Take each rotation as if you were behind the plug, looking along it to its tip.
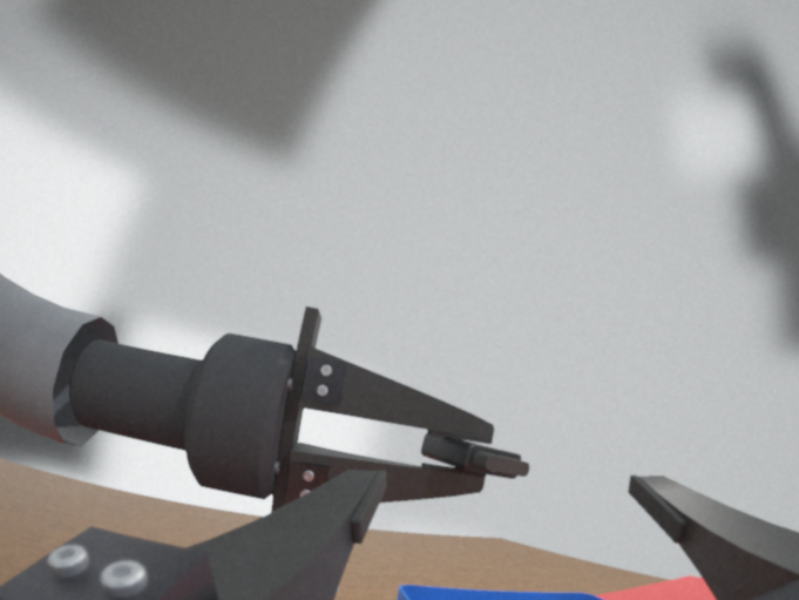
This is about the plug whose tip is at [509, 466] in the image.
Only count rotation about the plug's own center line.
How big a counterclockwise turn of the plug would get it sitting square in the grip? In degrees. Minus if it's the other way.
-4

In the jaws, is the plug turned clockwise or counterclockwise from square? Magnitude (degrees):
Counterclockwise, 4 deg
